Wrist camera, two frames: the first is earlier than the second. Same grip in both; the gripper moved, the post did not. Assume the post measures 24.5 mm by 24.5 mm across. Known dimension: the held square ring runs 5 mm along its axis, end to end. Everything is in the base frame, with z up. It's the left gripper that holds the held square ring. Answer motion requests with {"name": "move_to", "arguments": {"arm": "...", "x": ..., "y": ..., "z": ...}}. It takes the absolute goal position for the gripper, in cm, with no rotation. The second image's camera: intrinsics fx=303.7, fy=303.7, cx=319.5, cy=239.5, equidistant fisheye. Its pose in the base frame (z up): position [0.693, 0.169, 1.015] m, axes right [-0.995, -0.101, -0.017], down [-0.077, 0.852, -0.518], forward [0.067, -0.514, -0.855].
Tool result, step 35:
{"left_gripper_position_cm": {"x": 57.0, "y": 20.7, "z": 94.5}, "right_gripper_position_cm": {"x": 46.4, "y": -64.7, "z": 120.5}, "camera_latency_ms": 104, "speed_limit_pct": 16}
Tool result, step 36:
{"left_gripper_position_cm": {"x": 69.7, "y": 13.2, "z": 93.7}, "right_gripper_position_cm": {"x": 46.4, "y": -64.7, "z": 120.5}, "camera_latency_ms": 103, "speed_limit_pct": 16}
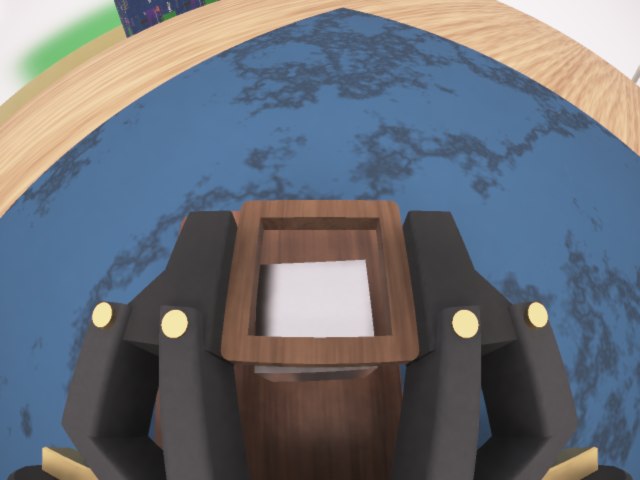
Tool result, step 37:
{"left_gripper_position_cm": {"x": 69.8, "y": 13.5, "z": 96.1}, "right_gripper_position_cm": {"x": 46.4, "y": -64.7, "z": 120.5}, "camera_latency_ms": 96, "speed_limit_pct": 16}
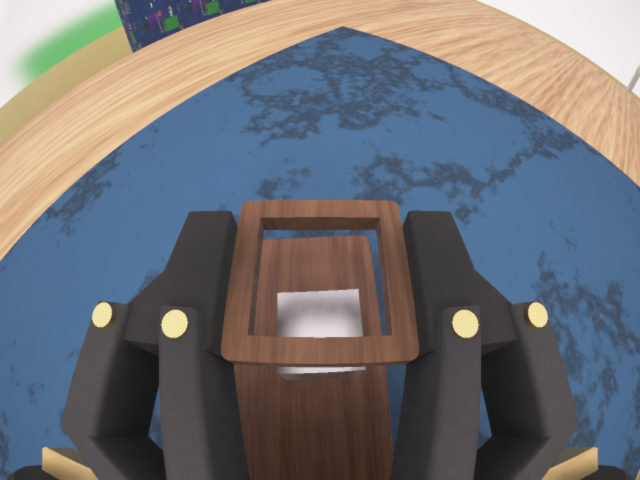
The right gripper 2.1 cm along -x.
{"name": "move_to", "arguments": {"arm": "right", "x": 44.3, "y": -64.7, "z": 120.5}}

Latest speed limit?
16%

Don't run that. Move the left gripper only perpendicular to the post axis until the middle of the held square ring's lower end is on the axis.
{"name": "move_to", "arguments": {"arm": "left", "x": 69.8, "y": 13.8, "z": 96.1}}

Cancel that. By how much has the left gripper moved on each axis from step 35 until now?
{"x": 12.8, "y": -7.2, "z": 1.6}
